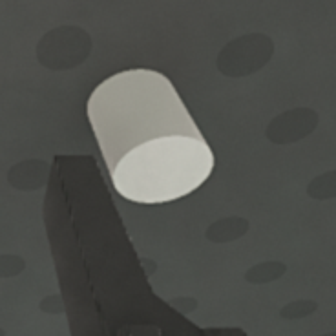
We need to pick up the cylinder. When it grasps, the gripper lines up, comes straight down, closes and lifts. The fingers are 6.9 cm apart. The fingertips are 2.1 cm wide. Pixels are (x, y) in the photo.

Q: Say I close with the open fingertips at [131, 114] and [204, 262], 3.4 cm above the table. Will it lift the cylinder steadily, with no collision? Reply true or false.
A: false
